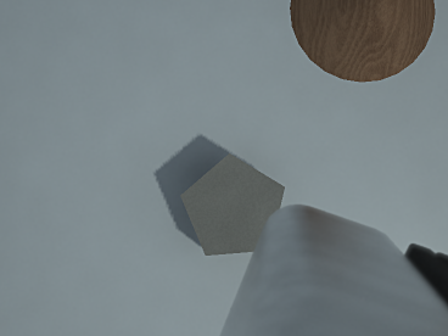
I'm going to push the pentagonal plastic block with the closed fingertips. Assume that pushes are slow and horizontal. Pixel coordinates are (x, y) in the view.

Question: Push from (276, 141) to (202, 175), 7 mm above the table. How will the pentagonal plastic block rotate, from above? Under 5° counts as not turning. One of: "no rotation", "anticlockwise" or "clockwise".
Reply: anticlockwise
